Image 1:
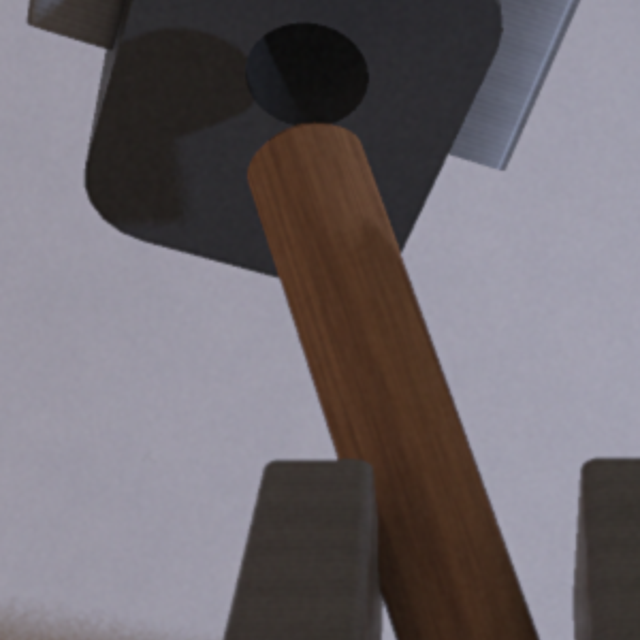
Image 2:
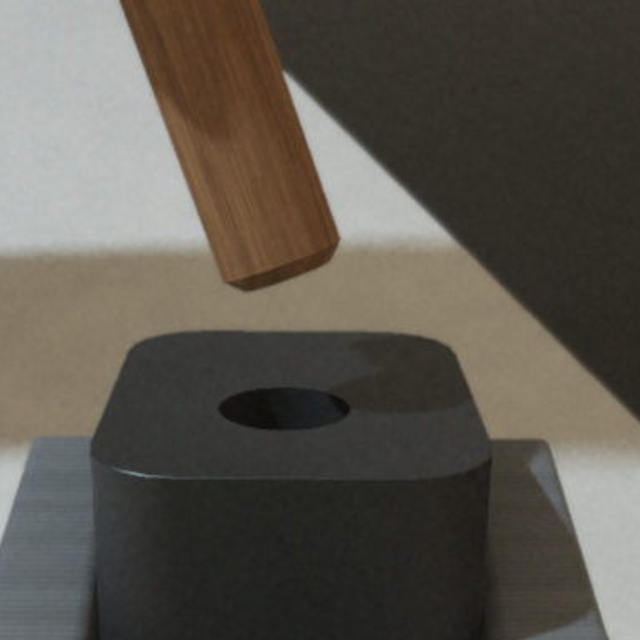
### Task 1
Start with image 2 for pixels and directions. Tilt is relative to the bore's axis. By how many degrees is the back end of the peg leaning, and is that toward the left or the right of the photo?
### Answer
20°, toward the left.
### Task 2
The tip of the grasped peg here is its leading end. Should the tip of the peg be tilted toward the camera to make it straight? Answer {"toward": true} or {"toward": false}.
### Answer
{"toward": false}
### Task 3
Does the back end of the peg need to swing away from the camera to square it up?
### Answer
No
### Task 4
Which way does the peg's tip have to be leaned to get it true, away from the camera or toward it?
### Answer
Away
